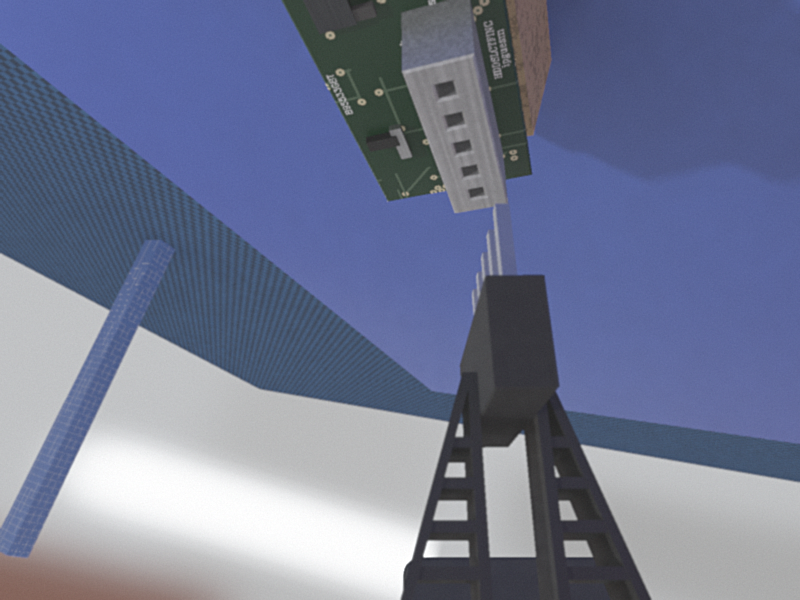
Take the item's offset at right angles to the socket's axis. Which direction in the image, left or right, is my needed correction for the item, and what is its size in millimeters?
Left, 3.3 mm
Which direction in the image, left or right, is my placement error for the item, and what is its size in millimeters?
Right, 3.3 mm
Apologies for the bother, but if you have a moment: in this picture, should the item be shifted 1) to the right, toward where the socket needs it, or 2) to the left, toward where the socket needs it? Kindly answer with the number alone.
2
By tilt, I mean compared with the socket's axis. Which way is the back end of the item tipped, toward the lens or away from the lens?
Away from the lens
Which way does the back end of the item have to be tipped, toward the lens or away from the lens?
Toward the lens
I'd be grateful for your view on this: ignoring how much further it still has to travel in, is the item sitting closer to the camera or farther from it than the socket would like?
farther
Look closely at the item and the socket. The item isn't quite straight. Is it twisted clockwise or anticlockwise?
clockwise
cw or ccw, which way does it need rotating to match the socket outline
ccw
